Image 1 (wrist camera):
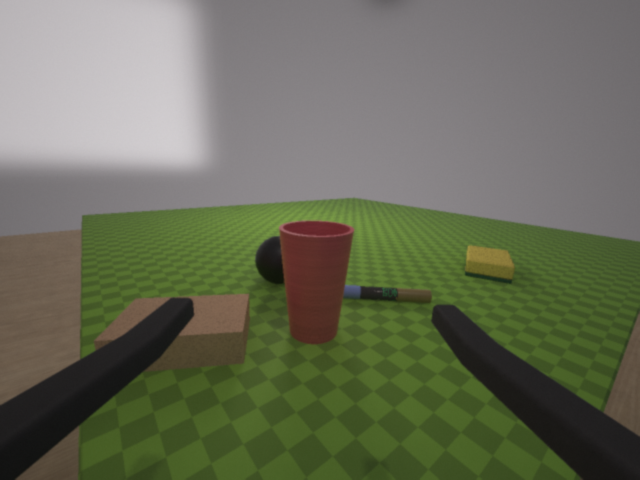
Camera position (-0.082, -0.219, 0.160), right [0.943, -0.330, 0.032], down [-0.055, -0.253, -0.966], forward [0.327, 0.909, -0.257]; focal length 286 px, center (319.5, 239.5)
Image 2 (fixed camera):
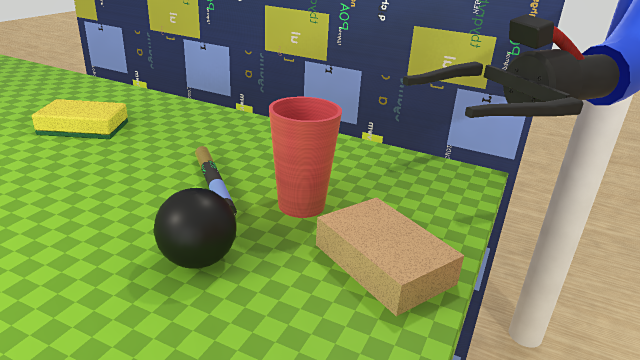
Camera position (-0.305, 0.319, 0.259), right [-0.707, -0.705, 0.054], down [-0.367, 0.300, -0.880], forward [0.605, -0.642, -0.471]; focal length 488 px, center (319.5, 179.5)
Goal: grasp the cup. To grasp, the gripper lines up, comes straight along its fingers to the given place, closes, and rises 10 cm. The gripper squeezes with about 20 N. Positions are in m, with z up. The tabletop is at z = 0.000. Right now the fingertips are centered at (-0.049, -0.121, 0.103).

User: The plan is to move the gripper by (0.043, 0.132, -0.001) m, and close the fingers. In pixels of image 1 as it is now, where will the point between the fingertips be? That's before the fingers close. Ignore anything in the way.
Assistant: (313, 233)

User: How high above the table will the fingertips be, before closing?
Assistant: 0.102 m

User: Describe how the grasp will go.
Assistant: It's held firmly, and lifts cleanly.

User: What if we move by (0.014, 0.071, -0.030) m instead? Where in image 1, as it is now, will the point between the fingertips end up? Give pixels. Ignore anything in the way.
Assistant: (298, 298)

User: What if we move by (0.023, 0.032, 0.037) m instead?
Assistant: (340, 207)

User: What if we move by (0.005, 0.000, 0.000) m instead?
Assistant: (324, 310)

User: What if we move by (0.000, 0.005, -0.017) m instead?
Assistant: (309, 341)
